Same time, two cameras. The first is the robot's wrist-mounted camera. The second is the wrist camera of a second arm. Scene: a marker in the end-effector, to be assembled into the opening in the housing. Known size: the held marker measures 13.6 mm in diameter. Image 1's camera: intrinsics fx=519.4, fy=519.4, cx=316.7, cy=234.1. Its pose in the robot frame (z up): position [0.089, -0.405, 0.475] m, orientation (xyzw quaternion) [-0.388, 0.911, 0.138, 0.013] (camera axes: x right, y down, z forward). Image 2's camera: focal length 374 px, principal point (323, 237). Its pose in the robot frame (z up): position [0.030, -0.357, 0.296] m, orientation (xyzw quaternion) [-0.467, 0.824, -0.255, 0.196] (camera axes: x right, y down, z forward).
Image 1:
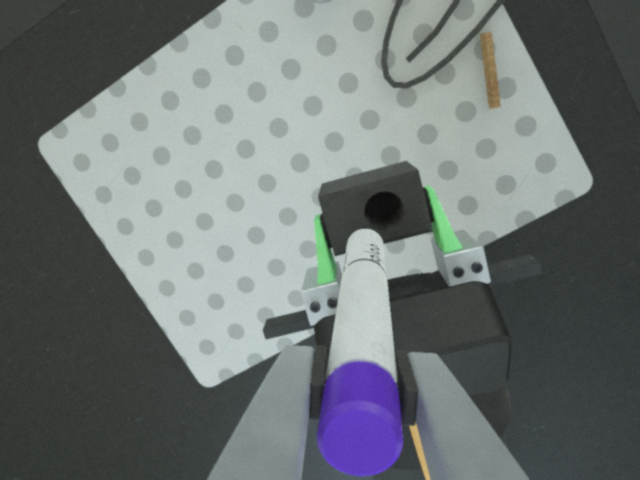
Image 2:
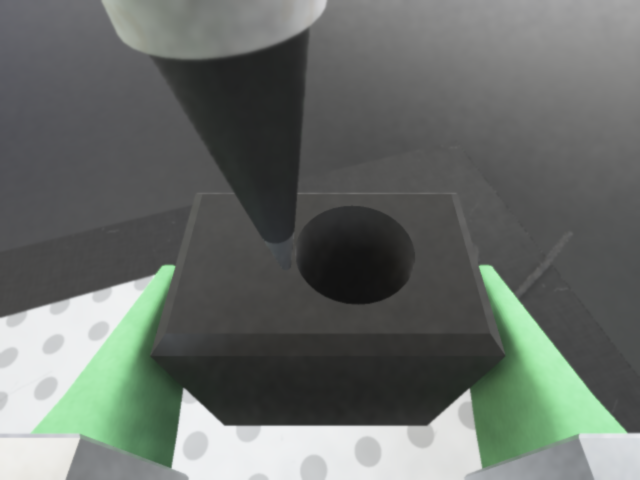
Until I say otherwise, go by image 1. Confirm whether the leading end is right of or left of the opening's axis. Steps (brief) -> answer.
Leading end at (365, 227), opening at (384, 211)
Gap along the axis ≈ 2.5 mm
Pushed straight in, it lands at (365, 226)
Its miss has a component of 18.6 px left
Scale that way ≈ 2.3 px/mm
Offset = 18.6 / 2.3 = 8.1 mm
So: left
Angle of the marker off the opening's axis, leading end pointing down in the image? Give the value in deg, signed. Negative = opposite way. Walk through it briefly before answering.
Leading end at (365, 227)
50 mm back along its center line: (364, 260)
If it were straight, that would be at (372, 258)
The difference has a component of 2.3 px down in the image
At about 2.83 px/mm, that's 2.3 / 2.83 = 0.8 mm
Its tail end leans asin(0.8 / 50) = 1° that way, so its leading end points up in the image
So: -1
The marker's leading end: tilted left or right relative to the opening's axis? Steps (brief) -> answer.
Leading end at (365, 227)
50 mm back along its center line: (364, 260)
If it were straight, that would be at (372, 258)
The difference has a component of 7.2 px left
At about 2.95 px/mm, that's 7.2 / 2.95 = 2.4 mm
Its tail end leans asin(2.4 / 50) = 3° that way, so its leading end points right
So: right
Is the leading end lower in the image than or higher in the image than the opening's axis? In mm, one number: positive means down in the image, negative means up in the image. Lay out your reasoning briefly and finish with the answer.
Leading end at (365, 227), opening at (384, 211)
Gap along the axis ≈ 2.5 mm
Pushed straight in, it lands at (365, 226)
Its miss has a component of 15.0 px down in the image
Scale that way ≈ 2.25 px/mm
Offset = 15.0 / 2.25 = 6.7 mm
So: 6.7
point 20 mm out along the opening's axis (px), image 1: (388, 220)
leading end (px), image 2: (286, 265)
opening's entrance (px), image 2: (354, 250)
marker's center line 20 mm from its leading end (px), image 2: (257, 147)
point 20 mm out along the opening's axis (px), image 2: (367, 139)
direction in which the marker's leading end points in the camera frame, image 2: [0.05, 0.60, 0.80]
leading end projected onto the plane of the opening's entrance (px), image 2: (287, 275)
